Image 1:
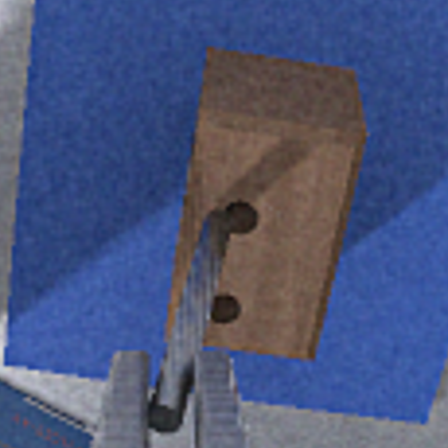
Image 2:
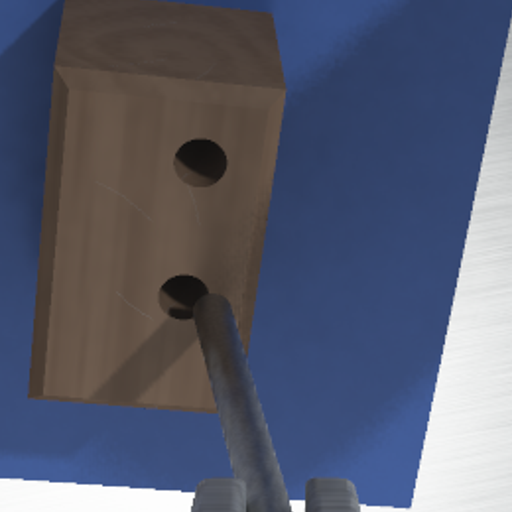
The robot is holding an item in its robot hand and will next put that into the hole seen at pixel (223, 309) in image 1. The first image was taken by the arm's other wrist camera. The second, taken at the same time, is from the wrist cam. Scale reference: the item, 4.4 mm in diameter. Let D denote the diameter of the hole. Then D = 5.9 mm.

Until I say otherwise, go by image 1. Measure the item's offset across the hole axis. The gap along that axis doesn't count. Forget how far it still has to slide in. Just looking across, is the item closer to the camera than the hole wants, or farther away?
closer
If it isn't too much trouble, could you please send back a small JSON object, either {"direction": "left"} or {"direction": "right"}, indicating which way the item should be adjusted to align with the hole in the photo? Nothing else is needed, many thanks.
{"direction": "right"}
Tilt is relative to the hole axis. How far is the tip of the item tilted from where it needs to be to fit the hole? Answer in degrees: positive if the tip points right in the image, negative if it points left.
+6°
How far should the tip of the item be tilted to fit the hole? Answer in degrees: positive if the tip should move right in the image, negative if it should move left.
-6°
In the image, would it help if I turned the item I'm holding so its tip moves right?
No
